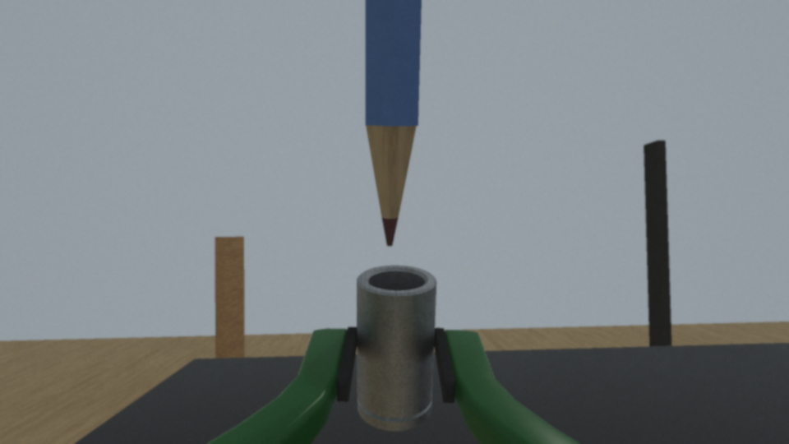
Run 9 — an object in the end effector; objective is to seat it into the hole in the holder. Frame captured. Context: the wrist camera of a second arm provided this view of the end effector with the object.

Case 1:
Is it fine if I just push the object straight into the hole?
Not yet. Shift the object 1.5 mm to the right and 0.8 mm further from the camera. Then guide it straight in.
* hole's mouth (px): [396, 278]
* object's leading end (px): [389, 245]
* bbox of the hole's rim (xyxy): [368, 268, 425, 289]
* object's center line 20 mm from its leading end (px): [390, 141]
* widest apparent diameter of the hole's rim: 56 px
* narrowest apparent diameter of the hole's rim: 21 px
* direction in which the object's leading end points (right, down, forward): [-0.01, 0.97, 0.25]
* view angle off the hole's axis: 69 degrees
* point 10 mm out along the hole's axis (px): [397, 229]
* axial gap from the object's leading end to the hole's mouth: 7.0 mm
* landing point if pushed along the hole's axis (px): [389, 279]
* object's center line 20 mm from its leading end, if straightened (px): [390, 141]
